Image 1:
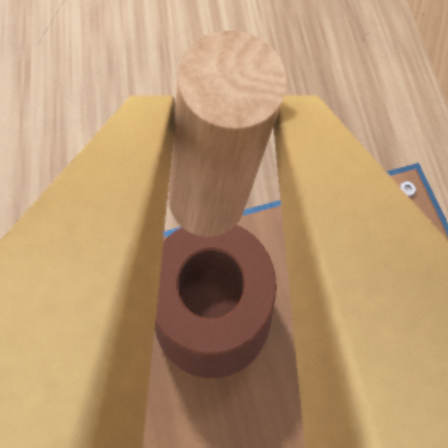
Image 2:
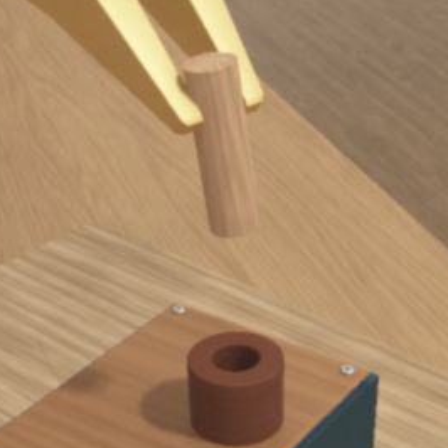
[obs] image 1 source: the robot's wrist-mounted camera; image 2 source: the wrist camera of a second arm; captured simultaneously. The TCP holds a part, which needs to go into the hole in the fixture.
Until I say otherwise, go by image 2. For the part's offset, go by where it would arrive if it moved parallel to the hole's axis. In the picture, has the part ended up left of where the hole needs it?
No
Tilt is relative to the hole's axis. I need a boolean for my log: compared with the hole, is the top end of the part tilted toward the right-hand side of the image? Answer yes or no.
no
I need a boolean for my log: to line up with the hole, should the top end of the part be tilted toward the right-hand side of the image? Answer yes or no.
yes
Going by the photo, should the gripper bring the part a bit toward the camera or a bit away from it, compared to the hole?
A bit away from the camera, 0.9 mm.
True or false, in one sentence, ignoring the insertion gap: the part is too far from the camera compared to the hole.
False, it is not too far from the camera.
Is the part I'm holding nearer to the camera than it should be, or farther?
It's nearer than it should be.
